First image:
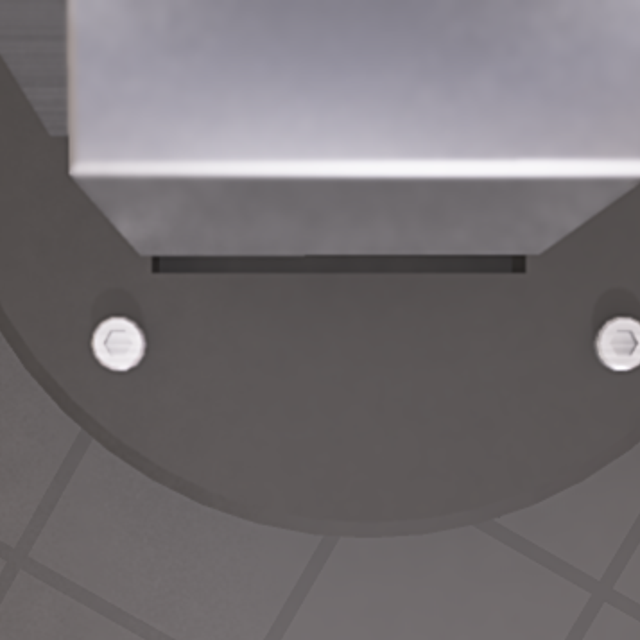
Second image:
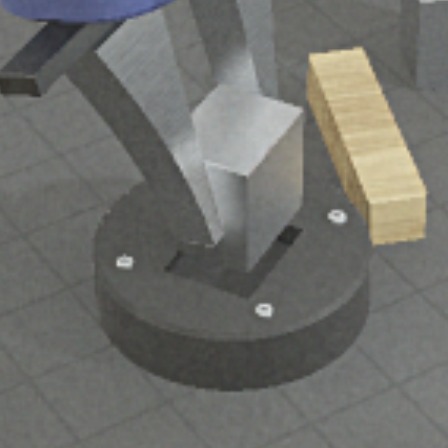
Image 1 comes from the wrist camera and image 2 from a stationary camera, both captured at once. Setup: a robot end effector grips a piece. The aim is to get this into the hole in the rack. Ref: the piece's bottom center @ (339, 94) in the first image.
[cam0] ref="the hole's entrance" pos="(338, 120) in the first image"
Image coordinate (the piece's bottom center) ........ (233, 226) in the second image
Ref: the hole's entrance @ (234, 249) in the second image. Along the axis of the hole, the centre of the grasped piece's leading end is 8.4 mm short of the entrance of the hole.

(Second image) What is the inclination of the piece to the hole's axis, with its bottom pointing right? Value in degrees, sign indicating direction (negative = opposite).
0
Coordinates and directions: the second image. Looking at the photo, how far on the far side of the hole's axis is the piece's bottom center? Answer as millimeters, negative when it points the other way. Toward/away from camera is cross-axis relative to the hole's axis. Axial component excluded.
-0.2
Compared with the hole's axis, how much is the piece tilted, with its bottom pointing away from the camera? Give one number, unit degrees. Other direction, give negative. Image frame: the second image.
0
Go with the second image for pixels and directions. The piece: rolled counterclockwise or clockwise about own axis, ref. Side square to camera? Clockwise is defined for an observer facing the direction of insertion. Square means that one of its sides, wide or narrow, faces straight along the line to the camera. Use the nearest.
Clockwise
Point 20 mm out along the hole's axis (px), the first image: (349, 50)
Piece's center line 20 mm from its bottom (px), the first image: (350, 14)
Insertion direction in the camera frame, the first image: [0.00, -0.07, 1.00]
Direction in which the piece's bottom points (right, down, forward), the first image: [0.01, -0.08, 1.00]
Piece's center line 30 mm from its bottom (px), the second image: (232, 139)
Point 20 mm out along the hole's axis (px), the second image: (233, 192)
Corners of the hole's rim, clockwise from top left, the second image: (219, 202), (303, 229), (248, 299), (162, 269)
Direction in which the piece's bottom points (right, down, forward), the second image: [0.02, 0.79, 0.62]
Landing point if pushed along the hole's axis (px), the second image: (233, 250)
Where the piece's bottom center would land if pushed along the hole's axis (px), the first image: (335, 120)
